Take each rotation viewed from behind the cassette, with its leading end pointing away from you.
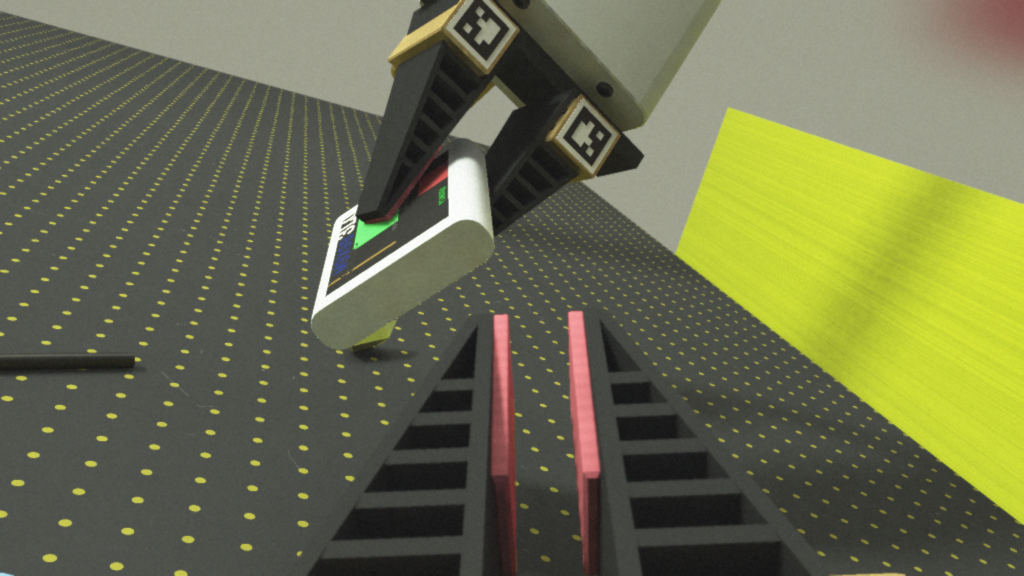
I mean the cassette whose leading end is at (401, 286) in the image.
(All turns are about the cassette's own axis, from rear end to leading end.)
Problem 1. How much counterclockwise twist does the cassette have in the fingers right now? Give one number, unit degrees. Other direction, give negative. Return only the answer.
9.8
